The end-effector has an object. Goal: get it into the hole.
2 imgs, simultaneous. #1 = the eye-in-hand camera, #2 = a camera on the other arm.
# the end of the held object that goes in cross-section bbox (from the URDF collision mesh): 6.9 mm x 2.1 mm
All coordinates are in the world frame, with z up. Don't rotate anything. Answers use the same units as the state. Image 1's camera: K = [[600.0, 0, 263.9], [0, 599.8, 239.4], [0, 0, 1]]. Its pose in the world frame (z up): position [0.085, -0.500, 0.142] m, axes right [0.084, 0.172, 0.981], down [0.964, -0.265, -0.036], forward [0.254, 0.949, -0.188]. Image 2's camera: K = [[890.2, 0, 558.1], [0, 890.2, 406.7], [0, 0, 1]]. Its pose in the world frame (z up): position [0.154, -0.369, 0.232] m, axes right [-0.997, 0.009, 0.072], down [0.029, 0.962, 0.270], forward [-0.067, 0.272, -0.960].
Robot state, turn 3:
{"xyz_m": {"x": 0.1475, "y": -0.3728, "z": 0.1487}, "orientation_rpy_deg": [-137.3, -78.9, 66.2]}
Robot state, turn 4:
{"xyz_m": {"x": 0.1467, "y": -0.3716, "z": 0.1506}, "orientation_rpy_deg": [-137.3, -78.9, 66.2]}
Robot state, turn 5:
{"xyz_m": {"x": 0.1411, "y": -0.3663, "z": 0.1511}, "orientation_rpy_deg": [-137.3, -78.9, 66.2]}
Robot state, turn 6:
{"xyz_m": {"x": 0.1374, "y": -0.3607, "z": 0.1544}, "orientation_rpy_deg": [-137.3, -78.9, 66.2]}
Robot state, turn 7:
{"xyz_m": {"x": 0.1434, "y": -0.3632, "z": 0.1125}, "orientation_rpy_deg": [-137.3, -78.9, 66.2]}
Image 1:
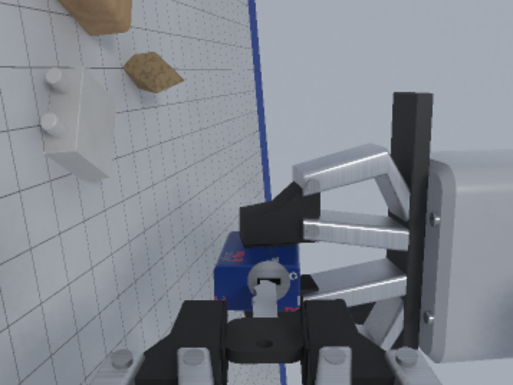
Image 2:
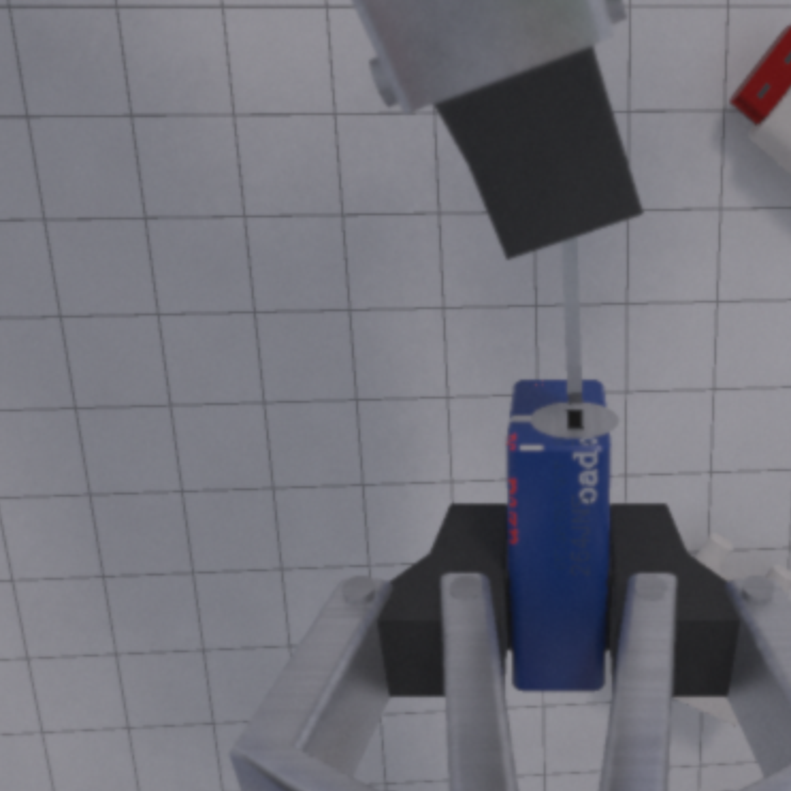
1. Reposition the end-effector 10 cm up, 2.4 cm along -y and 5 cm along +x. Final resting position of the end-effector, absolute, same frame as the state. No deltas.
{"x": 0.1934, "y": -0.3872, "z": 0.2125}
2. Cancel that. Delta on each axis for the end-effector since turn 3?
{"x": -0.0041, "y": 0.0096, "z": -0.0362}
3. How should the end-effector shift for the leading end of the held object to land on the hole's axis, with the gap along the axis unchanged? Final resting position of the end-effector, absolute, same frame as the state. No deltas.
{"x": 0.1436, "y": -0.3630, "z": 0.1139}
